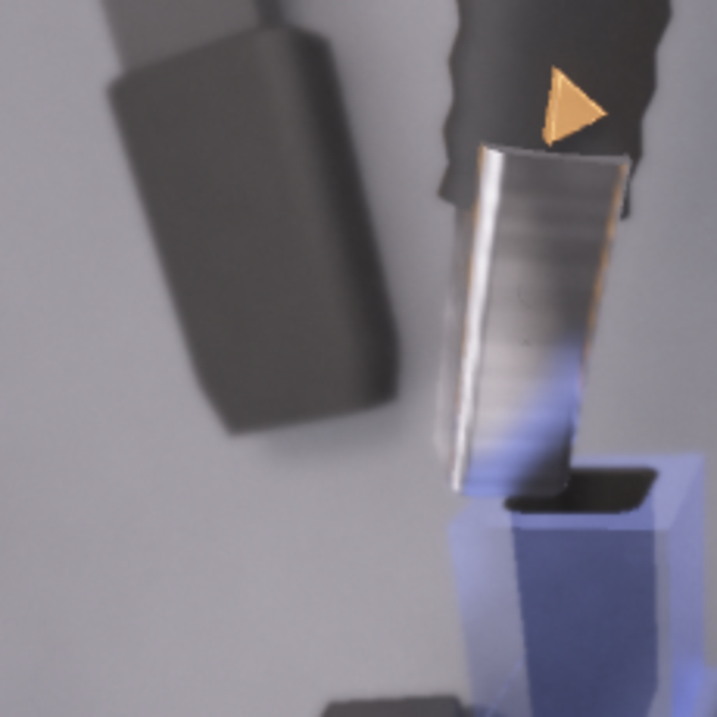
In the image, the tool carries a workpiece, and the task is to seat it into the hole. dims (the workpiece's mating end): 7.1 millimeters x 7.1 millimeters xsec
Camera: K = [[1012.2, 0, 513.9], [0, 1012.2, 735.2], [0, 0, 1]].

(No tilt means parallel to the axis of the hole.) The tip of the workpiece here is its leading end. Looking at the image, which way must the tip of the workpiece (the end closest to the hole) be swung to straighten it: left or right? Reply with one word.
right
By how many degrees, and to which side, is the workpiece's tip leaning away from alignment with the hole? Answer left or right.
14 degrees, left
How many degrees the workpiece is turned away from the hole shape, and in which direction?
30° counterclockwise
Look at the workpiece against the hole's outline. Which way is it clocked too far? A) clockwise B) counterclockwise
B
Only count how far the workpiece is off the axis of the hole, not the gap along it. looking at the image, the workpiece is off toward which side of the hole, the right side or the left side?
the left side
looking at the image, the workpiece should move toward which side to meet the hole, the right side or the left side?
the right side
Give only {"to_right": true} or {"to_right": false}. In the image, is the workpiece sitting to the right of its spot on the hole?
{"to_right": false}
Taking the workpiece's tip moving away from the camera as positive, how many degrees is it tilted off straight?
12°
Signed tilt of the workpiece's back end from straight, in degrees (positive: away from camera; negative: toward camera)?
-12°
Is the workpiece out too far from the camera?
Yes
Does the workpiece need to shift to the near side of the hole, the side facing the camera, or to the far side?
near
